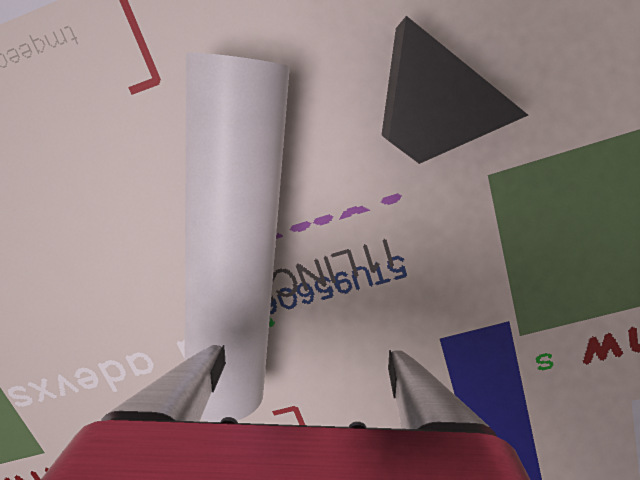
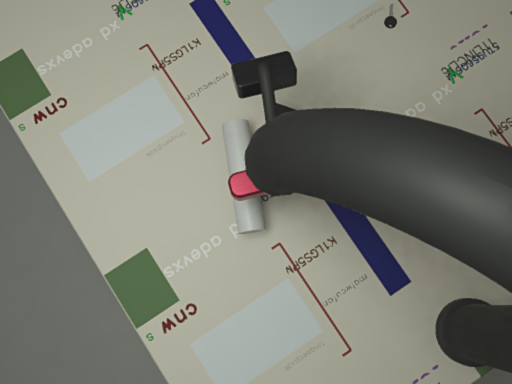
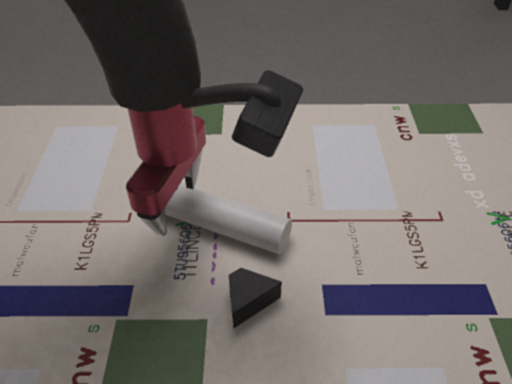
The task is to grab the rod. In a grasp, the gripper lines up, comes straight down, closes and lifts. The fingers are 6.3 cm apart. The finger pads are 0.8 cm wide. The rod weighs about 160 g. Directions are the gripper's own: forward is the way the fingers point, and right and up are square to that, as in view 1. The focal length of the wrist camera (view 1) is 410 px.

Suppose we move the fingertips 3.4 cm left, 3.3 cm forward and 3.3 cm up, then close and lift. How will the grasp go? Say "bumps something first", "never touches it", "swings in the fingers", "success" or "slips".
success
